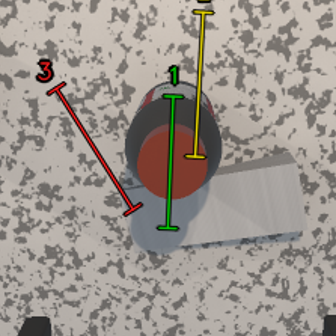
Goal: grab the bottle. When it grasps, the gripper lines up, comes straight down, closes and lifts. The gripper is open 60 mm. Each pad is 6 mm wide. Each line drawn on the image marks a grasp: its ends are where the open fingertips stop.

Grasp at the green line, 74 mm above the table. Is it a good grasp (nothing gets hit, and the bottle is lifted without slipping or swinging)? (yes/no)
yes
